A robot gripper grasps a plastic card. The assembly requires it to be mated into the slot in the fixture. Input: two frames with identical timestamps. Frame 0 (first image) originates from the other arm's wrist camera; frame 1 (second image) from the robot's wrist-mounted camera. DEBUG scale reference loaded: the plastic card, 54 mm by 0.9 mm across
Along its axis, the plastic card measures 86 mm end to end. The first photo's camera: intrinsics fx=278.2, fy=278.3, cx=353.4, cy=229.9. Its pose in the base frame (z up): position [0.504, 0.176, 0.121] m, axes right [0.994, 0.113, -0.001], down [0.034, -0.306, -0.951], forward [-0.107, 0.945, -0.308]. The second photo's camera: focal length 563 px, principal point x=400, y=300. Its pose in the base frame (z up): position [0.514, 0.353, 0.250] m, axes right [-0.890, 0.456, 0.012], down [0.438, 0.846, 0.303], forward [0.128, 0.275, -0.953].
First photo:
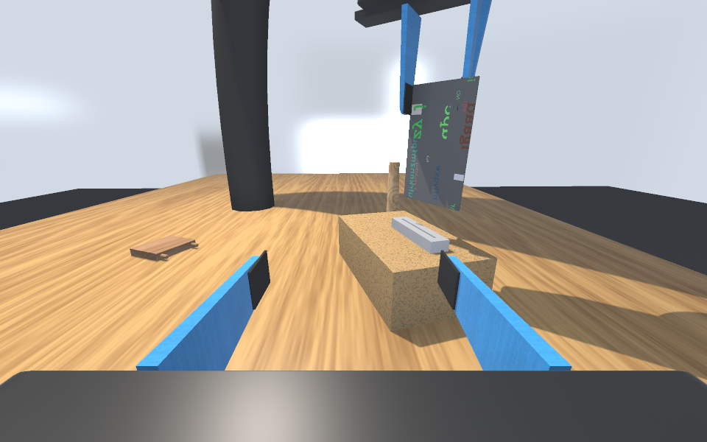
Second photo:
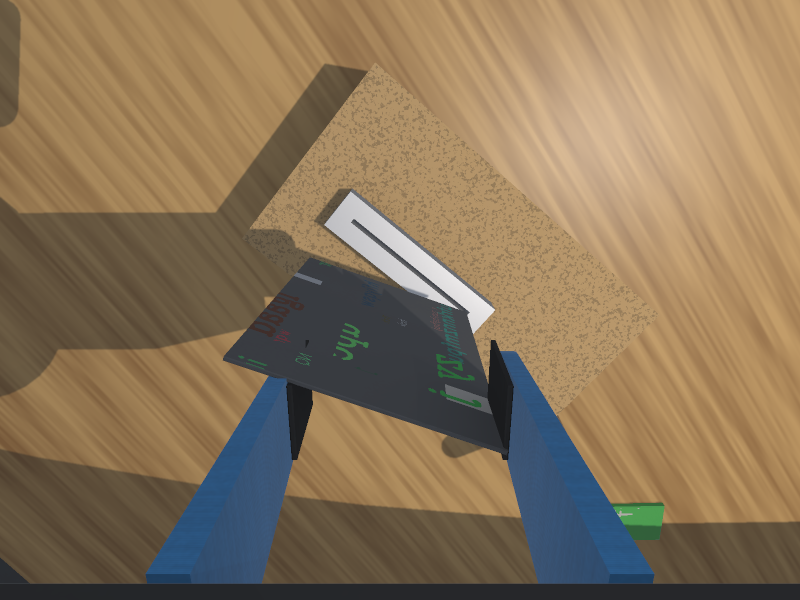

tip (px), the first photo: x=429, y=203
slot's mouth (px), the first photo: x=417, y=227
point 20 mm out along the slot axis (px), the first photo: x=418, y=203
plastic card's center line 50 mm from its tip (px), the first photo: x=436, y=136
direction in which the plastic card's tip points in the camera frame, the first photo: [-0.01, 0.94, 0.35]
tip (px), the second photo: x=388, y=286
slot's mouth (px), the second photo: x=411, y=268
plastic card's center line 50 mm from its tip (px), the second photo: x=379, y=338
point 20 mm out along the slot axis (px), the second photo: x=413, y=283
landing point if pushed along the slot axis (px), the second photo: x=389, y=269
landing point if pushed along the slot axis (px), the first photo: x=426, y=228
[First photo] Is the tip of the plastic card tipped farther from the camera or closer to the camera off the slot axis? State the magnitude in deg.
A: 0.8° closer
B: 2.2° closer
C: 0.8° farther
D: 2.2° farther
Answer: D
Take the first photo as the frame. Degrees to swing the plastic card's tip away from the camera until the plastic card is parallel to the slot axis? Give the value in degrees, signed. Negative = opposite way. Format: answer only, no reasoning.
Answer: -2.2
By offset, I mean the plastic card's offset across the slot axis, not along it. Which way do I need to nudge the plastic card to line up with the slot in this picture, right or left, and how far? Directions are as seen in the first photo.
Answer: Left, 7.9 mm
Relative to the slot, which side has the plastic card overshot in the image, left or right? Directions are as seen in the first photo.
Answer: Right
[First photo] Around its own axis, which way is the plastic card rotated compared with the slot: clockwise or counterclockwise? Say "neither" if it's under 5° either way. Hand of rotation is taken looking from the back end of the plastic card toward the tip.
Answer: counterclockwise
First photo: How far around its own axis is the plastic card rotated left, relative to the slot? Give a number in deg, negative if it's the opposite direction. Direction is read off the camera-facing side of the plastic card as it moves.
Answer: -20.0
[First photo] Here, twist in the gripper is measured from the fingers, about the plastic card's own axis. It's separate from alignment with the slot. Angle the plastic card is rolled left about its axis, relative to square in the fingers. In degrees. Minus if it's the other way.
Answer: 19.7
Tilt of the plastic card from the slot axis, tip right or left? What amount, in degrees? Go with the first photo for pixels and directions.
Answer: left, 1.4°
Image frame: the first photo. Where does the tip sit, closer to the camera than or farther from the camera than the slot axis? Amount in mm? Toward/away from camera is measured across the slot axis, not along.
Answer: closer, 2.4 mm
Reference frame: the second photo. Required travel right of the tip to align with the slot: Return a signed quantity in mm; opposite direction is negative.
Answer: 8.3
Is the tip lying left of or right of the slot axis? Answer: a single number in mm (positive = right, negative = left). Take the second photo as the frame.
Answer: -8.3
